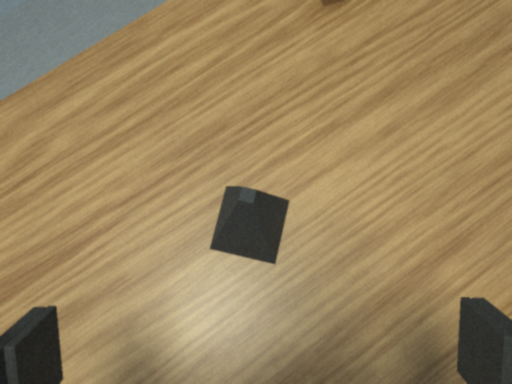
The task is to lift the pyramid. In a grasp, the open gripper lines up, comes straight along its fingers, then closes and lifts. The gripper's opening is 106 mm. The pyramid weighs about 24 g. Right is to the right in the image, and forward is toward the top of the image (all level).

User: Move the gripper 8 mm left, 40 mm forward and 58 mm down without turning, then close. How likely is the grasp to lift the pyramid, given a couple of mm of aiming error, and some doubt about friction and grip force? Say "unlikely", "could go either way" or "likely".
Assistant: could go either way

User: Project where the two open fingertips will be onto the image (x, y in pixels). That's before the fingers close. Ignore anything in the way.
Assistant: [109, 234] and [370, 228]

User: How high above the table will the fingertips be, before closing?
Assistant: 49 mm
